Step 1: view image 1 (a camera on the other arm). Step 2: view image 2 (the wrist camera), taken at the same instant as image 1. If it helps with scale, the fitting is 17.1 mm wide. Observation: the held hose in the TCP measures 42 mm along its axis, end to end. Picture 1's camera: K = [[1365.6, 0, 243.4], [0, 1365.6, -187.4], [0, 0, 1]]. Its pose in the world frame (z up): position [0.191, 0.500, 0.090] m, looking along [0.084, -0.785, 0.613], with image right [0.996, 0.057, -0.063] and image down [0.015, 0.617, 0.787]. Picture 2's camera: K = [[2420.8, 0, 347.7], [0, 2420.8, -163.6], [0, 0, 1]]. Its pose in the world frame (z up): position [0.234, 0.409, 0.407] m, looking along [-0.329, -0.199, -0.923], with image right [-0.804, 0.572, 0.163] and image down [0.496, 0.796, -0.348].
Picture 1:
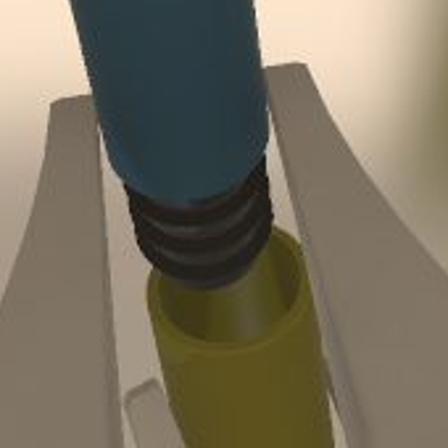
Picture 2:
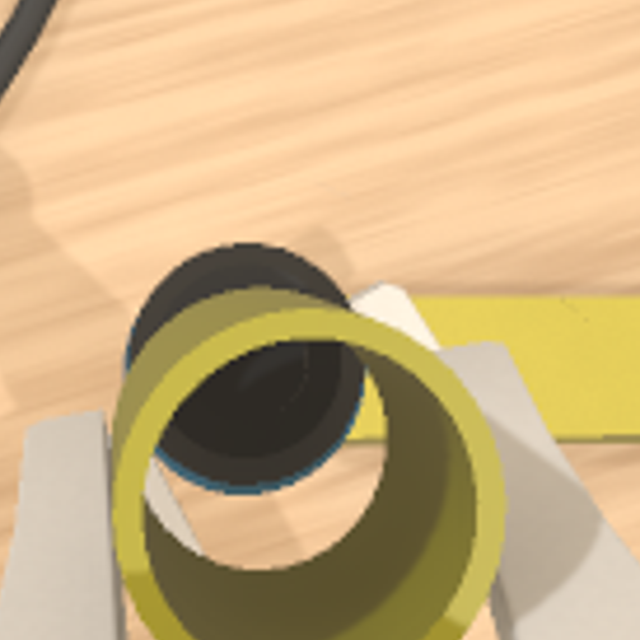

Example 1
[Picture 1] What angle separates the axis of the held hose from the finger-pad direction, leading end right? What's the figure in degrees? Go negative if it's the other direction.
2
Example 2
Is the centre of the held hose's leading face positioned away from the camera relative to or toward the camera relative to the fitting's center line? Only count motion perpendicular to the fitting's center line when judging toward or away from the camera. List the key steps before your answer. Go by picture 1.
Leading end at [229, 281], fitting at [208, 243]
Gap along the axis ≈ 1.2 mm
Pushed straight on, it lands at [228, 275]
Its miss has a component of 35.9 px toward the camera
Scale that way ≈ 6.98 px/mm
Offset = 35.9 / 6.98 = 5.1 mm
=> Toward
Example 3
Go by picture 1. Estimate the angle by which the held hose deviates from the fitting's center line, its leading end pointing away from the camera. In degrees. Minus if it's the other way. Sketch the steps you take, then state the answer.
Leading end at [229, 281]
30 mm back along its center line: [255, 433]
If it were straight, that would be at [252, 412]
The difference has a component of 21.9 px toward the camera
At about 7.12 px/mm, that's 21.9 / 7.12 = 3.1 mm
Its tail end leans asin(3.1 / 30) = 6° that way, so its leading end points away from the camera
=> 6
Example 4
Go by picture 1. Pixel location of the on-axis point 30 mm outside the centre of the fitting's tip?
[232, 375]
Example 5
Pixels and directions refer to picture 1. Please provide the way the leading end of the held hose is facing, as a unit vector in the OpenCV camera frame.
[-0.11, -0.85, -0.51]
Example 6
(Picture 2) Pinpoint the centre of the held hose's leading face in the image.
[260, 438]
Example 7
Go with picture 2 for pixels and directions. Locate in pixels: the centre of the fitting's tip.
[247, 360]
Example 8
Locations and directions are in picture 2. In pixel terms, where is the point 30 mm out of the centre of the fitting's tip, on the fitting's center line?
[250, 341]
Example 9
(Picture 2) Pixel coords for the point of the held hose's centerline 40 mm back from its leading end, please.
[307, 504]
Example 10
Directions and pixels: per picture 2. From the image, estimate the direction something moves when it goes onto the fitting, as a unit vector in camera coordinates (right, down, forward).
[-0.05, 0.25, 0.97]
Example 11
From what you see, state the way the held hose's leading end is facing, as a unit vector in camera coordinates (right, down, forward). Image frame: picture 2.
[-0.10, 0.16, 0.98]
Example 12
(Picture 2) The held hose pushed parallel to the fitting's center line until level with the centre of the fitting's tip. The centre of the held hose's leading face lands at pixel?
[260, 438]
